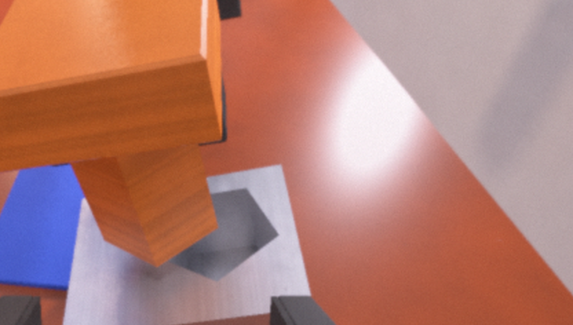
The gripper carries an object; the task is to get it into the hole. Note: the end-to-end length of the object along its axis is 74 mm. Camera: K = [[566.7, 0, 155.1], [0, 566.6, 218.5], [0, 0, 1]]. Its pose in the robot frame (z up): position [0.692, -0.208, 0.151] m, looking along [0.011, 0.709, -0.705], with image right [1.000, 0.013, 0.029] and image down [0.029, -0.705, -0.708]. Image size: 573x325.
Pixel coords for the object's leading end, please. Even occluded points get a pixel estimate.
(161, 220)

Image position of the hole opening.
(212, 229)

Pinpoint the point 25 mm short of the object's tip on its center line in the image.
(142, 164)

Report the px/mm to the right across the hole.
2.9

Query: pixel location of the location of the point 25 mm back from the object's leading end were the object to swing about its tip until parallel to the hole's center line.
(142, 165)

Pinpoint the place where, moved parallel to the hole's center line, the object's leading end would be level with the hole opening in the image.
(167, 240)

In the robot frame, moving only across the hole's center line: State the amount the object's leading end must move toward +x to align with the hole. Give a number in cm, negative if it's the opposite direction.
1.6

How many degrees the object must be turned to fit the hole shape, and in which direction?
3° counterclockwise

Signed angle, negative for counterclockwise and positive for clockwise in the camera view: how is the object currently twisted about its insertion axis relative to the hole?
3°

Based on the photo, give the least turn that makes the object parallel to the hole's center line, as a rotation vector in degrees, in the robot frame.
[0, 0, 0]
